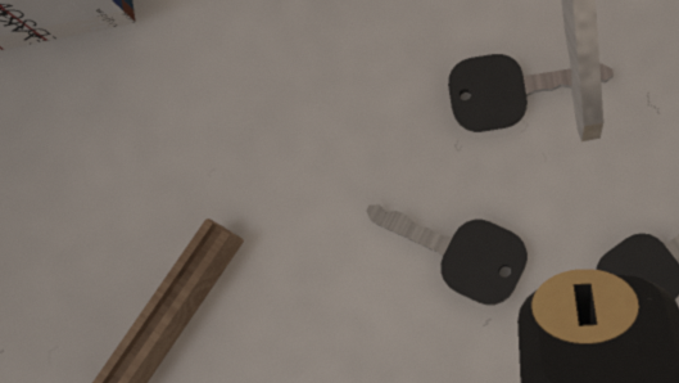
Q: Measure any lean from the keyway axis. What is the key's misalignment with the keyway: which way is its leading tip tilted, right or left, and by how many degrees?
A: Right, 5 degrees
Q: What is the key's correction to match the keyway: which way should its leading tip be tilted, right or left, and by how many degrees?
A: Left, 5 degrees
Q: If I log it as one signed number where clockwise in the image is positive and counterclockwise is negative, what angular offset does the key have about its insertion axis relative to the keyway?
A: -6°
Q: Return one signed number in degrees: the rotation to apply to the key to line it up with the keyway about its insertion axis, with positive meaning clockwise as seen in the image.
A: 6
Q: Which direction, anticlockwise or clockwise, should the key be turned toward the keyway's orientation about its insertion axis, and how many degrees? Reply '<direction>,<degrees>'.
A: clockwise,6
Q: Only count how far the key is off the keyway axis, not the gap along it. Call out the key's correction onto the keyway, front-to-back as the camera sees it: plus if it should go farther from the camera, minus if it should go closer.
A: +1.5 mm
